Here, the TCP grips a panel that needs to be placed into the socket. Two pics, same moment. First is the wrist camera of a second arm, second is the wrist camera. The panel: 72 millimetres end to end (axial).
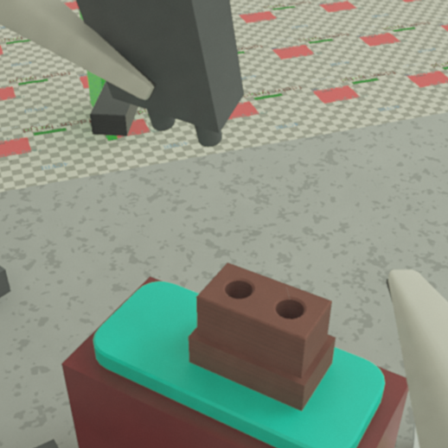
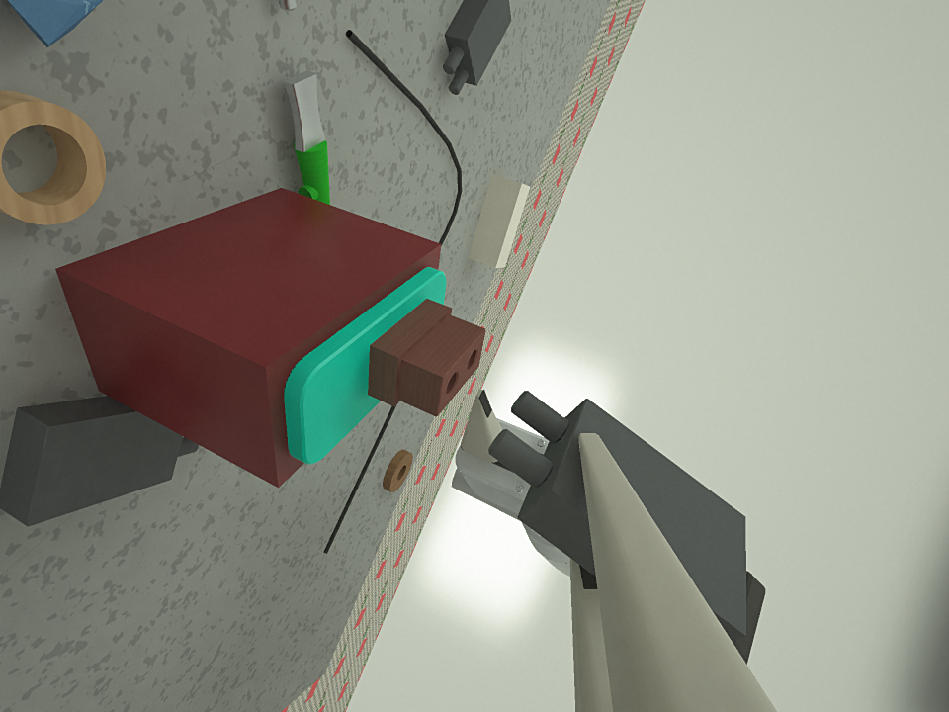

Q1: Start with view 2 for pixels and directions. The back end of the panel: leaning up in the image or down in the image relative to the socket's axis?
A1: down
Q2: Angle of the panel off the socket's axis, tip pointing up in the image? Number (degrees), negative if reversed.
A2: 14
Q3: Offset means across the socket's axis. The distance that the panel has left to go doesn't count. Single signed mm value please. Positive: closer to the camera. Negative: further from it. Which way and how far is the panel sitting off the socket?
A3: 49
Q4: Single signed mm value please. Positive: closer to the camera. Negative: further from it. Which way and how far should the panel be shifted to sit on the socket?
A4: -49
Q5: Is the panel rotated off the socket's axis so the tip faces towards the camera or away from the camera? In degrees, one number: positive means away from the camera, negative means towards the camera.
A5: -17
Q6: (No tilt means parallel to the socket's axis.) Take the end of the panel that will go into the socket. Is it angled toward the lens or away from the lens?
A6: Toward the lens
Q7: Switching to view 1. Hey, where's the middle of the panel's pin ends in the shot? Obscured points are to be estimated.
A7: (186, 130)
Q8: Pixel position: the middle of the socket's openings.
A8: (264, 297)
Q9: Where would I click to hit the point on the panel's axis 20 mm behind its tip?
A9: (174, 85)
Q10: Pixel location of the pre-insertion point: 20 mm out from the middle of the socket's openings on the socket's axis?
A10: (266, 243)
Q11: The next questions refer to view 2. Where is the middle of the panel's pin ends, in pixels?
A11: (507, 419)
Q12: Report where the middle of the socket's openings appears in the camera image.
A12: (462, 371)
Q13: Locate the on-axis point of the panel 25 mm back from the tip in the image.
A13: (583, 476)
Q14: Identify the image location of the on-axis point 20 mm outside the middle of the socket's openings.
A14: (512, 392)
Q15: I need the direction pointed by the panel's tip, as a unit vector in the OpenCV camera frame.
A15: [-0.80, -0.60, -0.02]
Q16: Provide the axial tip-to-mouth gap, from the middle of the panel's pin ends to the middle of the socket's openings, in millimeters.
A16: 30
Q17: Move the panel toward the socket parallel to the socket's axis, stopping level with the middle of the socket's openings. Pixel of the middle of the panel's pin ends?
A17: (408, 376)
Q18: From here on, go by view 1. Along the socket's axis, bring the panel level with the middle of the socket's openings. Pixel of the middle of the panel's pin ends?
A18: (189, 210)
